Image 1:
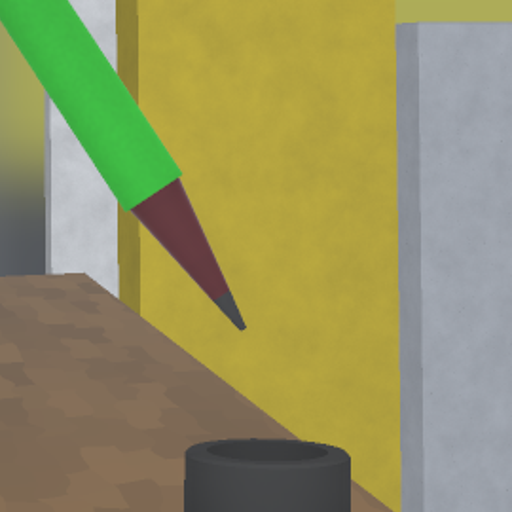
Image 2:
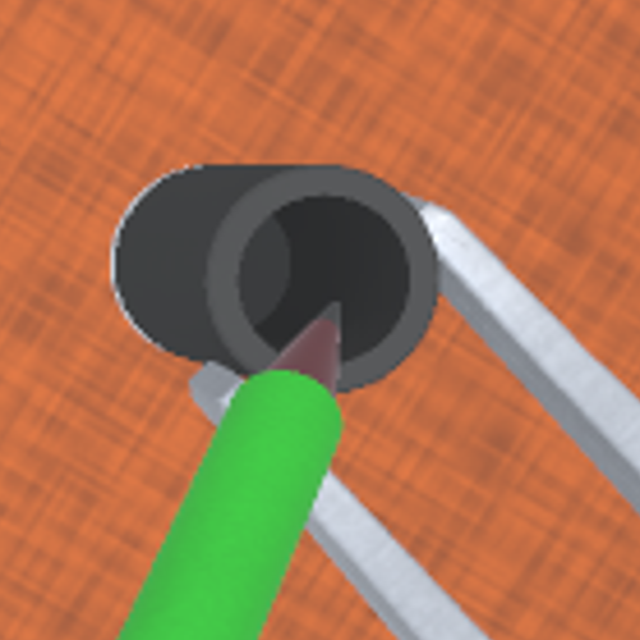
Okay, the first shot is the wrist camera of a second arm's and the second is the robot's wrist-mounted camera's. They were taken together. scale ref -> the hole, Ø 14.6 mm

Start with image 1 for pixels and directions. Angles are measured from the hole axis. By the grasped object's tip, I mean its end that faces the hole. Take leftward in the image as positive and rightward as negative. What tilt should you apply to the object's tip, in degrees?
34°
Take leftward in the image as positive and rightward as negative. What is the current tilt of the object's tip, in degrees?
-34°
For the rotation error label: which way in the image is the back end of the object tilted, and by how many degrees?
Left, 34°
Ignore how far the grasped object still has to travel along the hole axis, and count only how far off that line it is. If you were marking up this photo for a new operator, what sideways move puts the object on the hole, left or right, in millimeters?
Right, 2.8 mm
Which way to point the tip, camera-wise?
Toward the camera.
